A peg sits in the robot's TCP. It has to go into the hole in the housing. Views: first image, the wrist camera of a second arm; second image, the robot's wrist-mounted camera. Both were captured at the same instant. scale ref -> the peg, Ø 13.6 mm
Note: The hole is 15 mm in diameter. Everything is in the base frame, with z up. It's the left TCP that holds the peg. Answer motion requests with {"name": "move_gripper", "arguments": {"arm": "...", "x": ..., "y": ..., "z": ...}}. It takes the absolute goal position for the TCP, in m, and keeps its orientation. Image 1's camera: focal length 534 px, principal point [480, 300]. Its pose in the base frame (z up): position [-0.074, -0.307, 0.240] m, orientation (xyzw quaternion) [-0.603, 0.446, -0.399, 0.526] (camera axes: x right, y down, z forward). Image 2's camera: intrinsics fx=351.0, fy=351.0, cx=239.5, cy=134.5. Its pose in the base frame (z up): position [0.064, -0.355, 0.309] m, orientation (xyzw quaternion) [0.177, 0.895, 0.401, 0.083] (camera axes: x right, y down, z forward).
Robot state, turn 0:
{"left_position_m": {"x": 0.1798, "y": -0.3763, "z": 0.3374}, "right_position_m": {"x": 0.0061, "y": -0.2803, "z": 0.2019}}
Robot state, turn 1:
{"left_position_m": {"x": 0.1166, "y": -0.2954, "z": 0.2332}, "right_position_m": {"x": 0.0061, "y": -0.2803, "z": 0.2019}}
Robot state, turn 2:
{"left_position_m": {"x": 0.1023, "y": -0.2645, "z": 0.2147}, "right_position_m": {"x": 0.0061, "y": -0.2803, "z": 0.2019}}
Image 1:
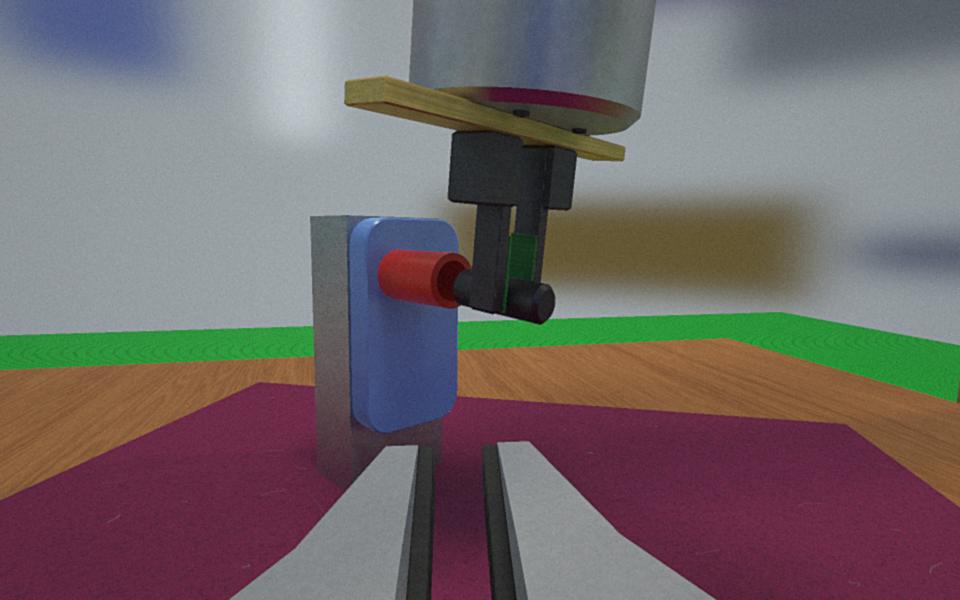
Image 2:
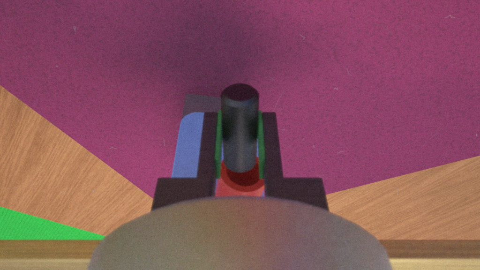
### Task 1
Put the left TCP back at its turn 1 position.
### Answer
{"name": "move_gripper", "arguments": {"arm": "left", "x": 0.1166, "y": -0.2954, "z": 0.2332}}
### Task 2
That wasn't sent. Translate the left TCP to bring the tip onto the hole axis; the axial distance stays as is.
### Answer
{"name": "move_gripper", "arguments": {"arm": "left", "x": 0.1005, "y": -0.2634, "z": 0.2167}}
